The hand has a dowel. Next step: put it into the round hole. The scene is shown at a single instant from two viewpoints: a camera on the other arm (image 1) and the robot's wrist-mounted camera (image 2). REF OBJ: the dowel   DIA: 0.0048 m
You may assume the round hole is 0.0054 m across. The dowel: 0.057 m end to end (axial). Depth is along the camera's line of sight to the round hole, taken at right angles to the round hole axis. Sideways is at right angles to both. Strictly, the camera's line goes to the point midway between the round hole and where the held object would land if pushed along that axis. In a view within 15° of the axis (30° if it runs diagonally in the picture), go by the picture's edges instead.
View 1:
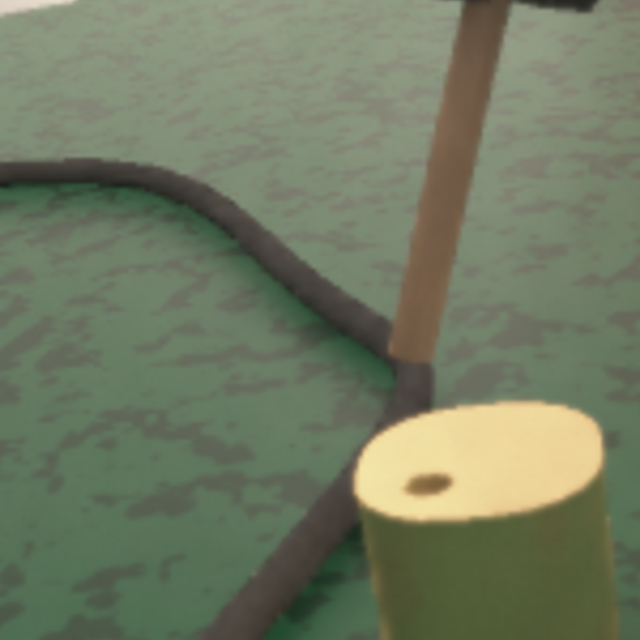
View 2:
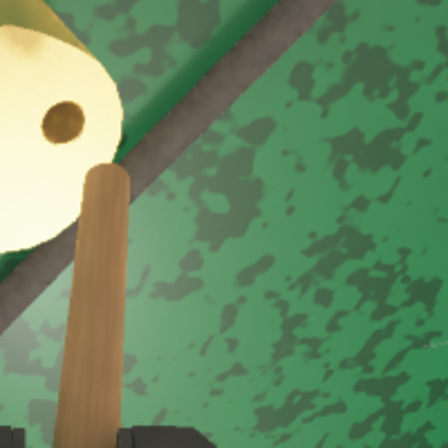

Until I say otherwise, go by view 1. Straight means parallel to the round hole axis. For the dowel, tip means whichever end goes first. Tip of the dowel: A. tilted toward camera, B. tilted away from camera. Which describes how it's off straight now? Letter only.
A

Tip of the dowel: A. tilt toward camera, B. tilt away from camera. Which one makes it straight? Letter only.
B

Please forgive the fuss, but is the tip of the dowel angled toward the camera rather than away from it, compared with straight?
Yes

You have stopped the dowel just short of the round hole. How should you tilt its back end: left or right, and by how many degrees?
Left, 19°
